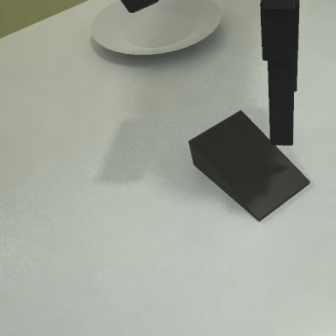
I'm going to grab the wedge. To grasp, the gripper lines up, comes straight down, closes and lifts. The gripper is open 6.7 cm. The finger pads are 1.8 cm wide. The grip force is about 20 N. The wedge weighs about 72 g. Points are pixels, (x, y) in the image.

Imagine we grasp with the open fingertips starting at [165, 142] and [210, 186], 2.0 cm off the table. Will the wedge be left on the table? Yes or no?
Yes
